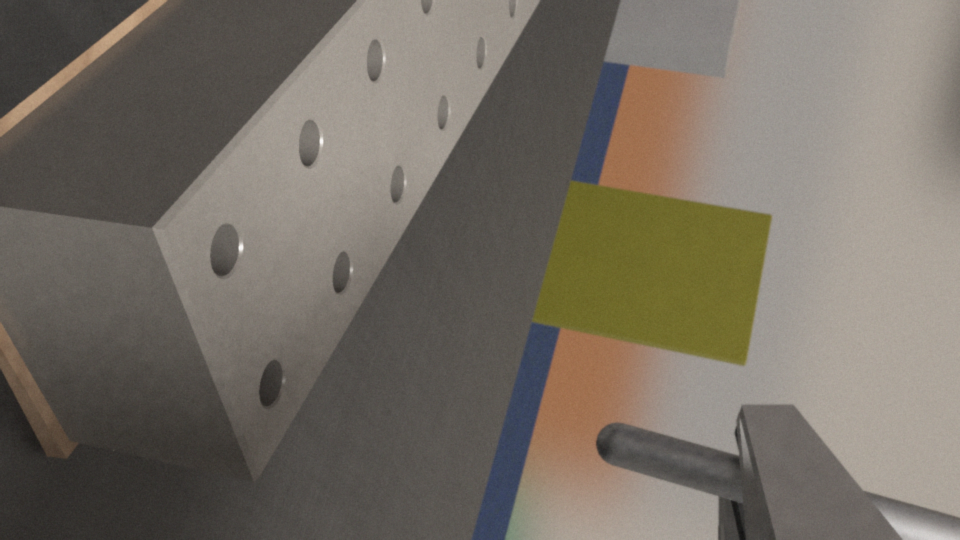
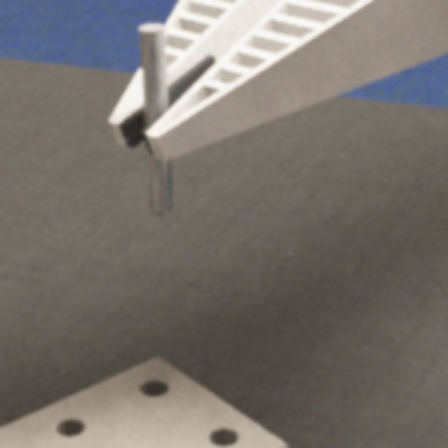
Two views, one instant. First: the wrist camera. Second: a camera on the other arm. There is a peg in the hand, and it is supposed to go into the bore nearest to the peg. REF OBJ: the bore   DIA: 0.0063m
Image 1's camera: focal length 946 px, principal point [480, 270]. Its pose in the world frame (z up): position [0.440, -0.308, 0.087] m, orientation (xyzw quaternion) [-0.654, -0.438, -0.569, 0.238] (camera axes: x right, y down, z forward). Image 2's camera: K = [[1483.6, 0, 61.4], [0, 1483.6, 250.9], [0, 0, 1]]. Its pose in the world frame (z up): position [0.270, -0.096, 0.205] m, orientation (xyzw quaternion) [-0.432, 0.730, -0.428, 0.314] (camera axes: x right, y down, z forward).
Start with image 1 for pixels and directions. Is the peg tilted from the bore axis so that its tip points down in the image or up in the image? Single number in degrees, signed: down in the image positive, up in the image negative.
-5
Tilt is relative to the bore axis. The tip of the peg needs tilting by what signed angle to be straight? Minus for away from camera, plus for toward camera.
-3°
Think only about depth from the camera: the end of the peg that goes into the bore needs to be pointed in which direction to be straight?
Away from the camera
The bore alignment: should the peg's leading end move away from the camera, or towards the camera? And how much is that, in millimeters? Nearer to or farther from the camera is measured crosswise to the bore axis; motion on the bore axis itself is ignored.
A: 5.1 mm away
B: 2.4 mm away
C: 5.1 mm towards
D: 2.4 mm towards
B
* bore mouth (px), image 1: [272, 383]
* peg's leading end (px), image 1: [597, 438]
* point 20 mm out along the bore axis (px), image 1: [412, 409]
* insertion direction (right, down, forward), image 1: [-0.95, -0.13, 0.29]
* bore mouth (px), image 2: [154, 387]
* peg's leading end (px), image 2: [161, 214]
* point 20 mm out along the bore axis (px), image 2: [153, 310]
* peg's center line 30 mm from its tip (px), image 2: [154, 73]
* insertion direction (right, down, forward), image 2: [0.04, 0.87, 0.49]
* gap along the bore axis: 44.0 mm
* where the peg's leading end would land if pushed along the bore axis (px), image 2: [164, 390]
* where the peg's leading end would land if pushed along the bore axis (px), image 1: [265, 376]
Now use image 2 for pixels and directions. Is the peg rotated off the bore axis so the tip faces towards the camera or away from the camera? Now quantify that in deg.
towards, 6°
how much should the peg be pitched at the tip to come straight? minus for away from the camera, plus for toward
-6°
